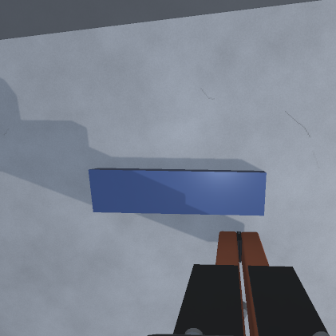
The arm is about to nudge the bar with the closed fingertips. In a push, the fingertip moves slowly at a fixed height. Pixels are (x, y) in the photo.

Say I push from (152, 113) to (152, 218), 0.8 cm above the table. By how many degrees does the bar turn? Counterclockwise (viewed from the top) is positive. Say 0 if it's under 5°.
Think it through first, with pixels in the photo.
In the photo, it goes mostly down.
The center of mass is at (179, 191).
The push's line passes left of the center of mass.
Pushing down, left of the center of mass, turns it counterclockwise.
Answer: 37
